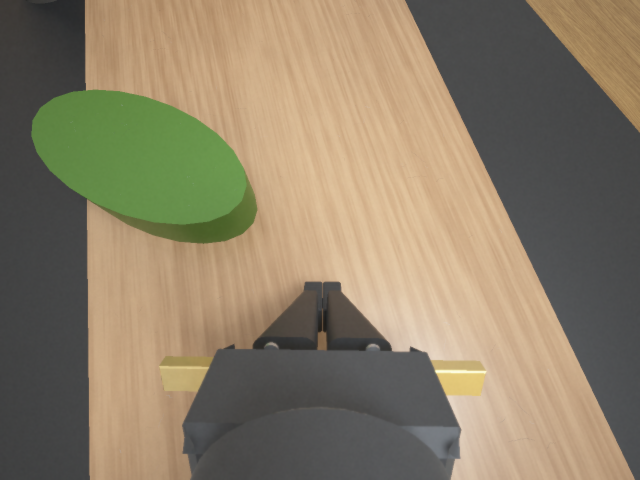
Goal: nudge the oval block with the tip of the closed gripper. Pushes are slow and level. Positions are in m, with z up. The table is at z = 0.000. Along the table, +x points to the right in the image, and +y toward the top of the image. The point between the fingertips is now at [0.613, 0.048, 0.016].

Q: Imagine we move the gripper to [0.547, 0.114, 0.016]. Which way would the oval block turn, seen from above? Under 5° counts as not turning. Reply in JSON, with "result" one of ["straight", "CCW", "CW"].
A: {"result": "CCW"}
